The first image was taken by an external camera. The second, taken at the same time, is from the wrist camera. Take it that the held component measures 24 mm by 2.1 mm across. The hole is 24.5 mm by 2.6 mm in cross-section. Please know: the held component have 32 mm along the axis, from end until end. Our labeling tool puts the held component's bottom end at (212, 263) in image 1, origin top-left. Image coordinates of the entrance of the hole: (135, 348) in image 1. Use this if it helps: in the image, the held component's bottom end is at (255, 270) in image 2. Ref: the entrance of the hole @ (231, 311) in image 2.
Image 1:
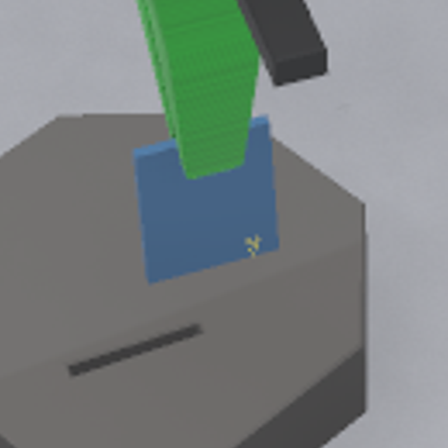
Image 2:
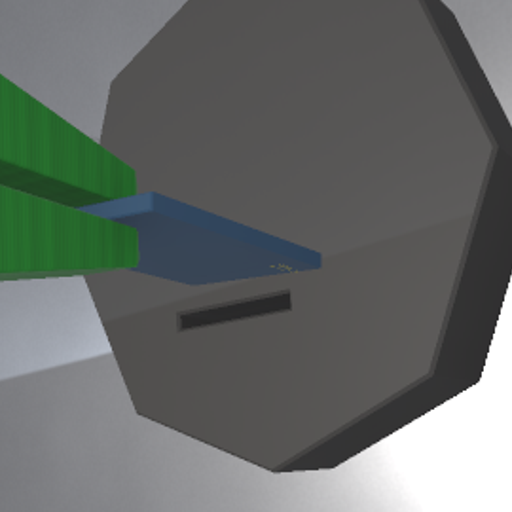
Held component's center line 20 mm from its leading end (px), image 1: (205, 184)
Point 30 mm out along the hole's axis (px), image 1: (123, 233)
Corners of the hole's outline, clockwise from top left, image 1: (67, 364), (197, 321), (202, 331), (72, 374)
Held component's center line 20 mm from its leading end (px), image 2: (153, 240)
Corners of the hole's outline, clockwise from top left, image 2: (178, 314), (288, 292), (289, 307), (179, 329)
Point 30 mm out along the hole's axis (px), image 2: (87, 283)
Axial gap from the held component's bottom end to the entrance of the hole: 13.0 mm
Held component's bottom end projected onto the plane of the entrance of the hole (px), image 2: (306, 284)
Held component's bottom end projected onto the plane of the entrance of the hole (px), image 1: (216, 312)
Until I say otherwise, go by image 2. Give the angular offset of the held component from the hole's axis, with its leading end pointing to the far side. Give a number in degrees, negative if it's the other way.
0
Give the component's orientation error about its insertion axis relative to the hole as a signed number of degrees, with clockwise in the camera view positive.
4°
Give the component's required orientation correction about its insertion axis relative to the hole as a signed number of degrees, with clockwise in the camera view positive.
-4°
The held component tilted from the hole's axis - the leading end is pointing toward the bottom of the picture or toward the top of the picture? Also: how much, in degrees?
Down, 1 degree
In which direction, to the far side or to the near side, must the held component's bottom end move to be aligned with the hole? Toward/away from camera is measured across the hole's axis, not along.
Far side
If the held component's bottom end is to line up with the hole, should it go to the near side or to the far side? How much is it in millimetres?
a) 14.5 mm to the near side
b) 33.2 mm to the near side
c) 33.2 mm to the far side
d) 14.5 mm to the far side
d
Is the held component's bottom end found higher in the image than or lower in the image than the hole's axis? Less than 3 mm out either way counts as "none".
Higher
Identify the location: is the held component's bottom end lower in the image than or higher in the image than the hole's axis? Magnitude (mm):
Higher, 7.1 mm
